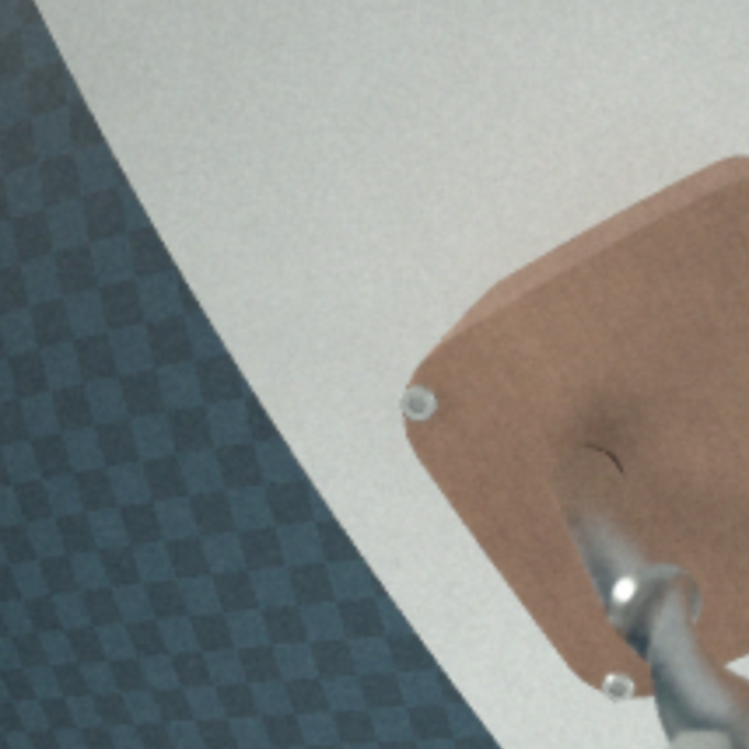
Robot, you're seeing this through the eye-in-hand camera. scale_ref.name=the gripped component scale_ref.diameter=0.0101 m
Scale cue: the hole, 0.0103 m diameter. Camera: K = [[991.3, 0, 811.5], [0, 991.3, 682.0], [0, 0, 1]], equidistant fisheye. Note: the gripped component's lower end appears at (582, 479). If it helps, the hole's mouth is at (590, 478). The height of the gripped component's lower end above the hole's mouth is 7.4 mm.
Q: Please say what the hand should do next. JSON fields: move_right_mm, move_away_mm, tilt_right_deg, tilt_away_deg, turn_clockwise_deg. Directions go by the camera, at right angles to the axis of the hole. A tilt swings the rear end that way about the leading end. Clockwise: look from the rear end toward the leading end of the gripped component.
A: {"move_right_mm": 1.0, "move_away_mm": 2.8, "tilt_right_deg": -16, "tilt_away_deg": 7, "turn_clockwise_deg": 0}
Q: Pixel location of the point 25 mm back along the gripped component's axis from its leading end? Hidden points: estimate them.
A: (622, 549)
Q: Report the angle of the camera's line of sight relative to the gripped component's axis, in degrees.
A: 22°
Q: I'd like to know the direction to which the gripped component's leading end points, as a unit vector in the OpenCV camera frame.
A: [-0.39, -0.51, 0.77]
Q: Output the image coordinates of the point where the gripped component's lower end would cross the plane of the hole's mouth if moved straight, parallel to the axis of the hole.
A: (587, 460)
